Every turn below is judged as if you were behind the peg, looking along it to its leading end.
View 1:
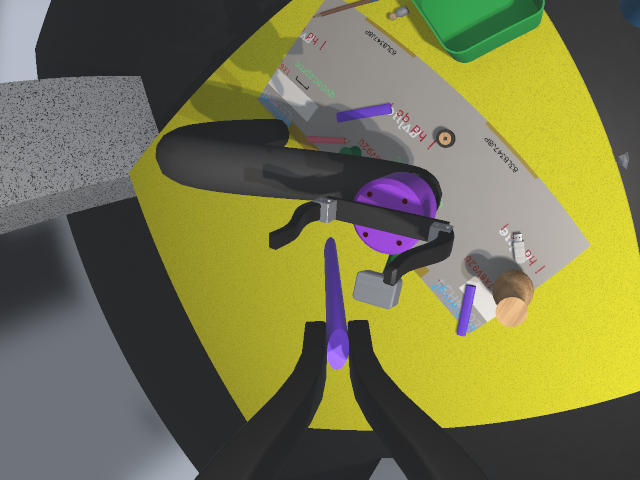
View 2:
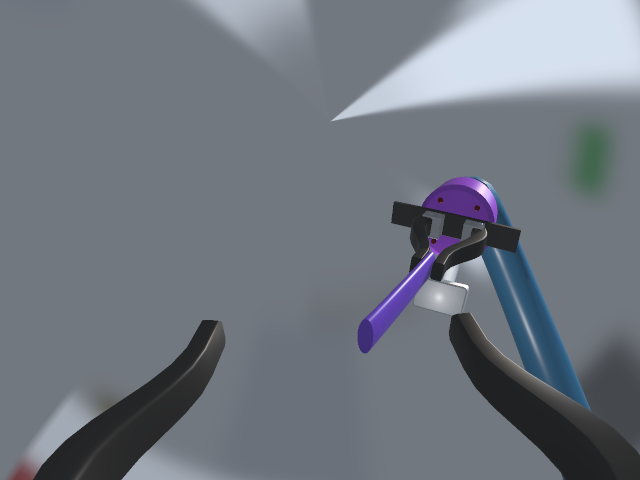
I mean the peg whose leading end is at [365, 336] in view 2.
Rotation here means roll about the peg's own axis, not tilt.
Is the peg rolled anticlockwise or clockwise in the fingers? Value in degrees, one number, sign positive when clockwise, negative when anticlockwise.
4
